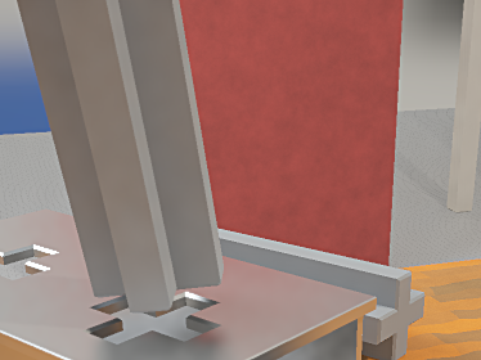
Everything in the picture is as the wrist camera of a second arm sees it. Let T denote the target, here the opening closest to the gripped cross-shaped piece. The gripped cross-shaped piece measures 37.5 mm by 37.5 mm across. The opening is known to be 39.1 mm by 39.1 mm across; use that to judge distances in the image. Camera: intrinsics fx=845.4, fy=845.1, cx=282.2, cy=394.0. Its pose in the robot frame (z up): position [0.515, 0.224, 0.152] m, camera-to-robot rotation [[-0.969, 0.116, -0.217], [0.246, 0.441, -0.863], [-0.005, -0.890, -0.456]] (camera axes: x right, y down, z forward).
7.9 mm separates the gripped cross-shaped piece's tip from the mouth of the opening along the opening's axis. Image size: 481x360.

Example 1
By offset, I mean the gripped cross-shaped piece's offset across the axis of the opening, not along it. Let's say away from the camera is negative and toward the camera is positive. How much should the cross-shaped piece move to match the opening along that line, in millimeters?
+4.9 mm
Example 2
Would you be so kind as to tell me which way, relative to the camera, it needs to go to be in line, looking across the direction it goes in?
Toward the camera
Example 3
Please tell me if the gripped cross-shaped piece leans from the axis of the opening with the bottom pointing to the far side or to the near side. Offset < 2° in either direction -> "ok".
far side
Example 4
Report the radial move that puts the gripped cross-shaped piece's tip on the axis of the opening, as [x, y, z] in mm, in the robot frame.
[3.1, 4.7, 0.0]
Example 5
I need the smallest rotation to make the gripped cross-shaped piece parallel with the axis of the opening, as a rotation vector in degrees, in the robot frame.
[3, -8, 0]
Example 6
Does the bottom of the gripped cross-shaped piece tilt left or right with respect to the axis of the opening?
right
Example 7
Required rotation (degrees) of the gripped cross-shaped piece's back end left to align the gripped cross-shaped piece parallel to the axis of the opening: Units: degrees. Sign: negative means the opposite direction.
-7
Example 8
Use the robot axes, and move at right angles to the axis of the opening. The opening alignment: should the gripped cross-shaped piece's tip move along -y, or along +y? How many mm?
+y, 4.7 mm
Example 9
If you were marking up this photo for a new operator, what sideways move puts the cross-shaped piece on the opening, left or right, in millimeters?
Left, 2.7 mm
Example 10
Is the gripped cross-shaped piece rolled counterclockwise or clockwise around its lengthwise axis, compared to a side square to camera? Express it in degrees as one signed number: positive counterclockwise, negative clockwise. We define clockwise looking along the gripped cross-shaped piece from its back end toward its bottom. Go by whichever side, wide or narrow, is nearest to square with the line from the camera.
-13
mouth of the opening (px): [153, 316]
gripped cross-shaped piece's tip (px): [160, 284]
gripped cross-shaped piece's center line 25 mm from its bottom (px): [143, 204]
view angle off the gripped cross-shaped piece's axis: 67°
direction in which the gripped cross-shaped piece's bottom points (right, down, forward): [0.12, 0.84, 0.53]
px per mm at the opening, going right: 3.4
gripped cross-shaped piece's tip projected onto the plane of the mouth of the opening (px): [162, 309]
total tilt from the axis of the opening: 8°
